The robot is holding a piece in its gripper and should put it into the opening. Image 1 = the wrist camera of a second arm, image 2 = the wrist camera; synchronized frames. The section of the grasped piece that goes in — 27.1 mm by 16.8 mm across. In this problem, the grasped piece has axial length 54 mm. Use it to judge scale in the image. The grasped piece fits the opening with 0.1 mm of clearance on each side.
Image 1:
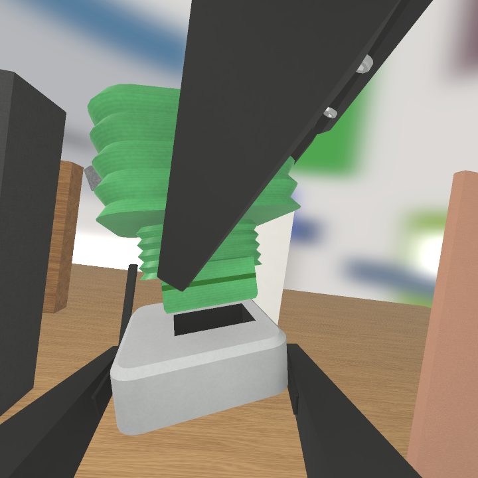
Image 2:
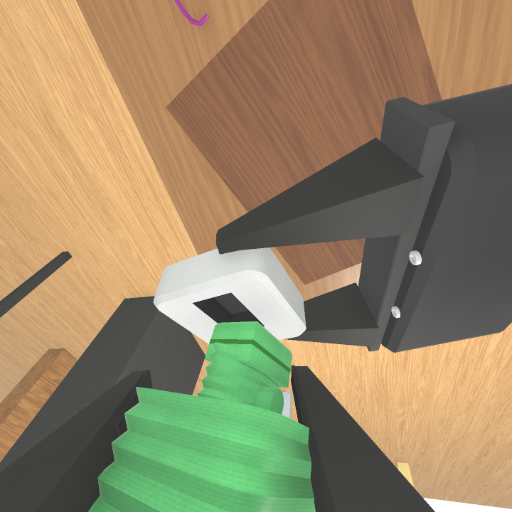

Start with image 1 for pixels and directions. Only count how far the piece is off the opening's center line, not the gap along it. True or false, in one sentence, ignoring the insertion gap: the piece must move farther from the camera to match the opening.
True, it must move farther from the camera.

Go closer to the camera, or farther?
Farther.

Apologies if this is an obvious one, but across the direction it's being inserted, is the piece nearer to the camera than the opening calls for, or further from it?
nearer

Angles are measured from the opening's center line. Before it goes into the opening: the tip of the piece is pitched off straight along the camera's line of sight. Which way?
Toward the lens

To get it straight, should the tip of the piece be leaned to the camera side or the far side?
Lean it 11° to the far side.

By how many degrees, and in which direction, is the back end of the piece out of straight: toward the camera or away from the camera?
11°, away from the camera

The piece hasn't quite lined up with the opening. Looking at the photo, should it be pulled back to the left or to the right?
It should be pulled back to the right.

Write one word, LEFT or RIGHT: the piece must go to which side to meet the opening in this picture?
RIGHT
